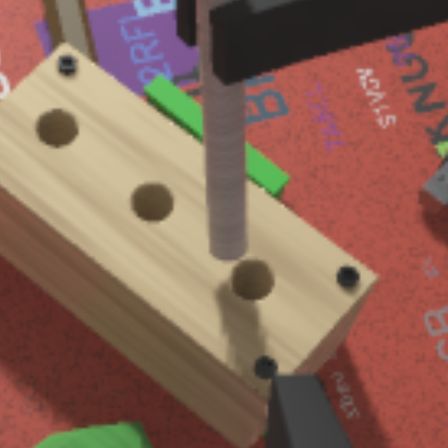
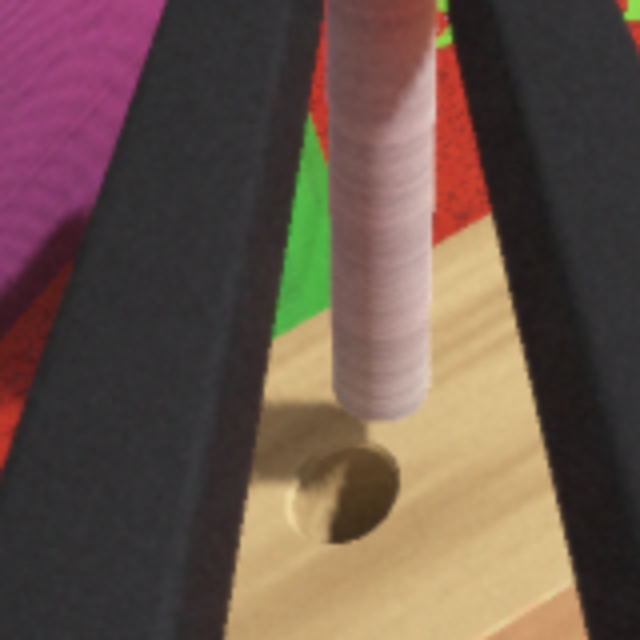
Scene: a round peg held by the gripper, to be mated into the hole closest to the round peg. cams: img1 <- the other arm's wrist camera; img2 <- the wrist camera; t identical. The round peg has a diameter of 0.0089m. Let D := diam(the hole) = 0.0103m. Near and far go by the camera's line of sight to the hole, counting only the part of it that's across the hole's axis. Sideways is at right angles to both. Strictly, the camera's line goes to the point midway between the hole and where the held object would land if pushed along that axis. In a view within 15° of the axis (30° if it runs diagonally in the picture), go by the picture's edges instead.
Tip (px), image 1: (228, 247)
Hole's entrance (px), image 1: (253, 280)
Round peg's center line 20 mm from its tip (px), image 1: (226, 181)
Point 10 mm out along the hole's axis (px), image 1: (260, 259)
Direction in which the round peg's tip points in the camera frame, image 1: [0.13, 0.62, 0.78]
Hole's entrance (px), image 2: (342, 491)
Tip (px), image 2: (380, 383)
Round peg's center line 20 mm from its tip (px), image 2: (380, 228)
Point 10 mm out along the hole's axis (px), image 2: (305, 425)
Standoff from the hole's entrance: 8.1 mm
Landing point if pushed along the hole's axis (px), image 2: (408, 436)
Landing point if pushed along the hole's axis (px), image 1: (223, 264)
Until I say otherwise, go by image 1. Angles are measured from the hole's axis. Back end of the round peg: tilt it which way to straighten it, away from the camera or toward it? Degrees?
Toward the camera, 13°
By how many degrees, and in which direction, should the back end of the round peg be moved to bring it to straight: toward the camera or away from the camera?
13°, toward the camera
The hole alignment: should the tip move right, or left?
Right
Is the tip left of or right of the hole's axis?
Left
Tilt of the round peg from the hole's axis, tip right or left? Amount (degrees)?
14° right
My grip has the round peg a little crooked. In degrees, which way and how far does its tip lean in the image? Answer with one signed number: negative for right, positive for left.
-14°
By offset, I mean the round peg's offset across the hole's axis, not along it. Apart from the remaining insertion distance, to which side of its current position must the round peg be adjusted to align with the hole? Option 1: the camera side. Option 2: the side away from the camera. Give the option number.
1
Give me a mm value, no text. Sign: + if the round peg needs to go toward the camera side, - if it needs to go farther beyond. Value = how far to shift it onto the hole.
1.5
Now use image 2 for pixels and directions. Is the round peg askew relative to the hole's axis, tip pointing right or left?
Left
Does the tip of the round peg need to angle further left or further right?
Further right
